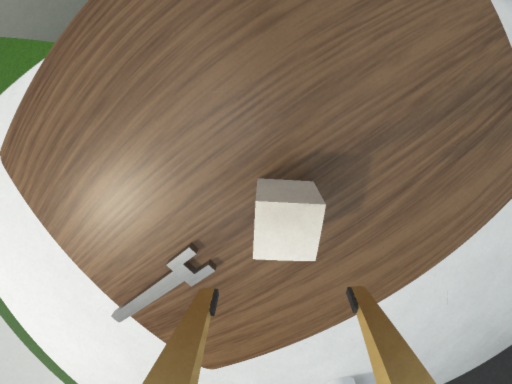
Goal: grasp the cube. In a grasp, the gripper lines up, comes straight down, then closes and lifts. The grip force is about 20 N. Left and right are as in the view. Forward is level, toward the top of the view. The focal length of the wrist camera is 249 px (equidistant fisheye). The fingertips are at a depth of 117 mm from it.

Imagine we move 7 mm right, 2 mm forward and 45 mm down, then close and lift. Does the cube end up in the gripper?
No.
